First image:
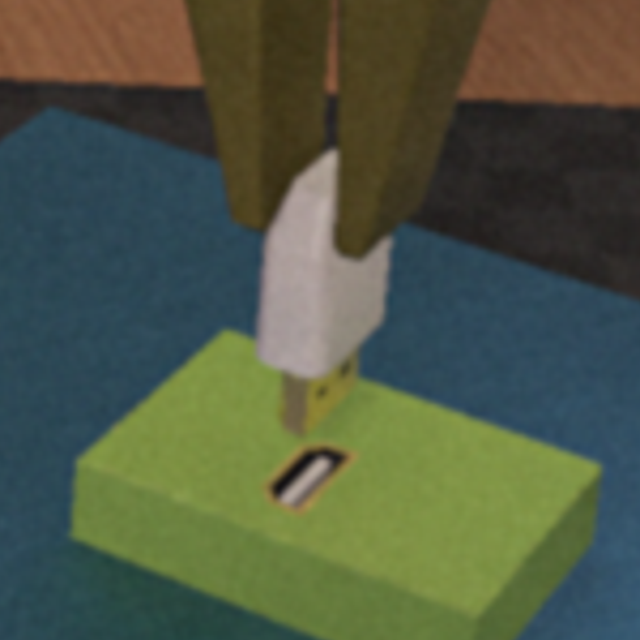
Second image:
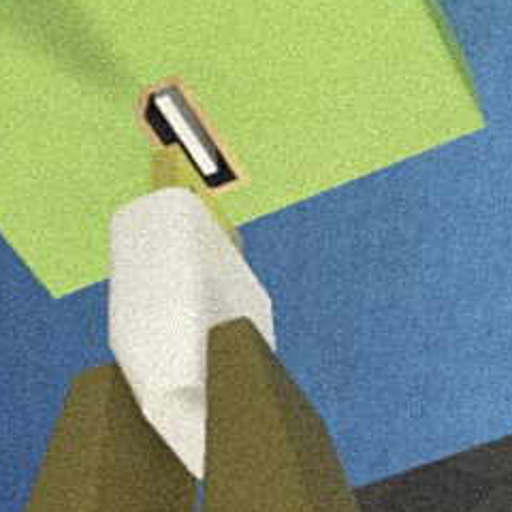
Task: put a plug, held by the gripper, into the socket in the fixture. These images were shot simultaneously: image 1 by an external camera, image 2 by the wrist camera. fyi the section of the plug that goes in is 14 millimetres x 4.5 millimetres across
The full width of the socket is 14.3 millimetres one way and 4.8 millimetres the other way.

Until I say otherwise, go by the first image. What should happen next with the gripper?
It's lined up and straight, so slide it straight in.
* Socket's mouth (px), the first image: [305, 474]
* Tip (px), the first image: [312, 407]
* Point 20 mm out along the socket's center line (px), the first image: [320, 323]
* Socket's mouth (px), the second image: [186, 140]
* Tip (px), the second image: [189, 197]
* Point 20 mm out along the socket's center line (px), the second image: [193, 276]
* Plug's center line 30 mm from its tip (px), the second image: [199, 431]
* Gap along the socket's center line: 0.0089 m
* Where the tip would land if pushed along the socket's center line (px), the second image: [186, 140]
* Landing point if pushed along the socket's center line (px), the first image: [306, 474]
